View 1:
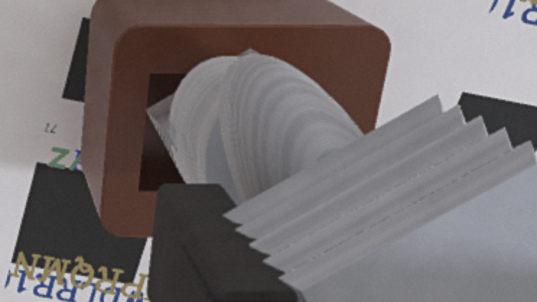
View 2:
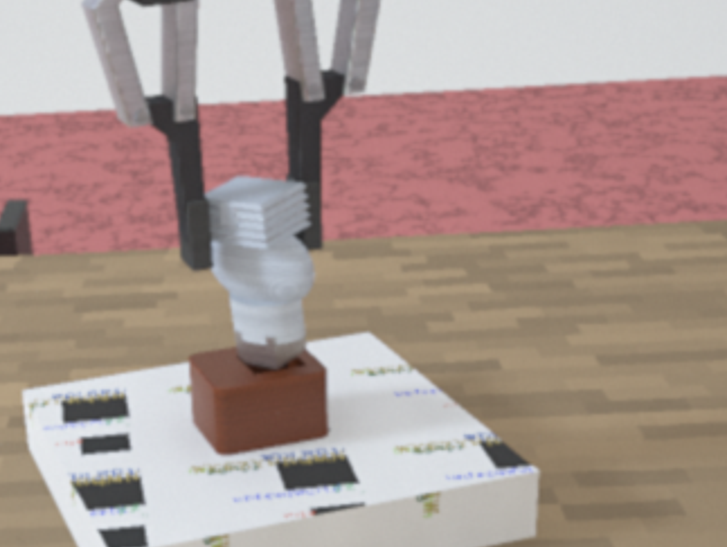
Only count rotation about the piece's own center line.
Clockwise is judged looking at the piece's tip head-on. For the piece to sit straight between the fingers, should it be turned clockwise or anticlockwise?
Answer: Anticlockwise
